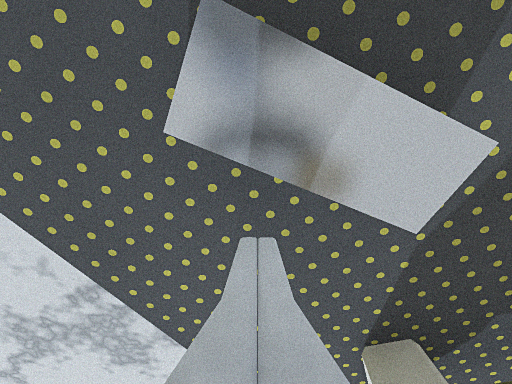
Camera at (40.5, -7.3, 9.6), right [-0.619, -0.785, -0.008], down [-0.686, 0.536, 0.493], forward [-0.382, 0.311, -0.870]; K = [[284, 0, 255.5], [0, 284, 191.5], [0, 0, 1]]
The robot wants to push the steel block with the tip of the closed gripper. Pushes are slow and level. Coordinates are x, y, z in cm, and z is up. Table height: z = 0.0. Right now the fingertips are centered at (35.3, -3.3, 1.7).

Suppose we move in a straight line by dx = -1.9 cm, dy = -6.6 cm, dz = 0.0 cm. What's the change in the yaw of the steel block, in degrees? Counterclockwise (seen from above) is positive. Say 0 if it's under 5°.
22
